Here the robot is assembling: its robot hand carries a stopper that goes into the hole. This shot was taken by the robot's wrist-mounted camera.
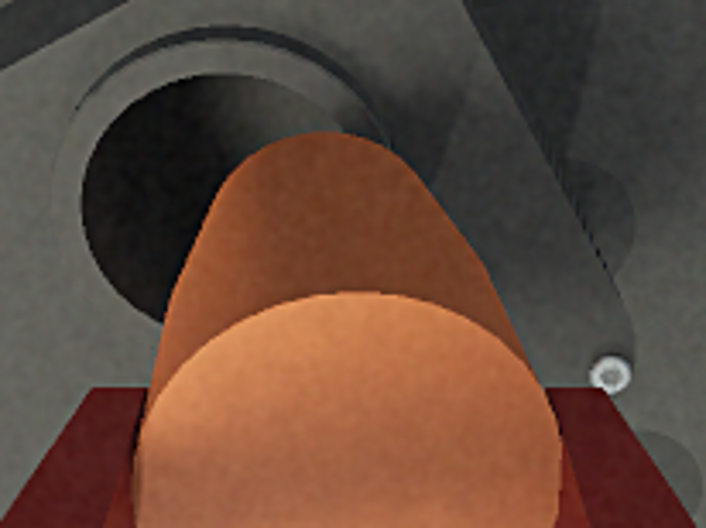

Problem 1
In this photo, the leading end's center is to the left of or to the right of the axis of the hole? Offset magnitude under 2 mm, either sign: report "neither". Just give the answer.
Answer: Right

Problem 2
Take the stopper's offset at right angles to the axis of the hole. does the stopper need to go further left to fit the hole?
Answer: yes

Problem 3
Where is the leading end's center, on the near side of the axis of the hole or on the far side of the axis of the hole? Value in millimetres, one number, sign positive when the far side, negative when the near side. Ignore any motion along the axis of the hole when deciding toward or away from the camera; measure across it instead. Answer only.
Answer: +1.8

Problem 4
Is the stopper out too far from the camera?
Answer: Yes

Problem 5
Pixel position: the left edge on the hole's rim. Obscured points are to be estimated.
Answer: (80, 200)

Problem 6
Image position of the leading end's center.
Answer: (322, 240)

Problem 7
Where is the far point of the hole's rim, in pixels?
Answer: (218, 338)

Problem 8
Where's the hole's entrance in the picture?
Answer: (225, 210)

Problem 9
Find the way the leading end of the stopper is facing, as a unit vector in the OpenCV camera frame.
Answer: [-0.07, -0.30, 0.95]

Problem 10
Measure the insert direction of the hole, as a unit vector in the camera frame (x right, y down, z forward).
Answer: [-0.03, -0.30, 0.95]

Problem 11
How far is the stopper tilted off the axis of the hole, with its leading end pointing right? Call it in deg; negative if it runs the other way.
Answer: -2

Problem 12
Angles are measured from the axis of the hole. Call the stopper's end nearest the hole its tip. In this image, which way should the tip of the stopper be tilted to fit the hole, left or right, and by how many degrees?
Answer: Right, 2 degrees

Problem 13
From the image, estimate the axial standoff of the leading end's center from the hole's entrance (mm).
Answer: 2.5 mm

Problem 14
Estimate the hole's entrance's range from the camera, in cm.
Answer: 15.0 cm

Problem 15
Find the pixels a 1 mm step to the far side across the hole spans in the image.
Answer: 8.1

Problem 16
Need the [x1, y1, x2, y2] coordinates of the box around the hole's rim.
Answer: [81, 74, 368, 337]

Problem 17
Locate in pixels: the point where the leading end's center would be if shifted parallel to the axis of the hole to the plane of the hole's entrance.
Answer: (322, 231)

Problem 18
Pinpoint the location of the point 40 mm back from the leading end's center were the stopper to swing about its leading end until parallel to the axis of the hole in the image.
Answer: (324, 448)
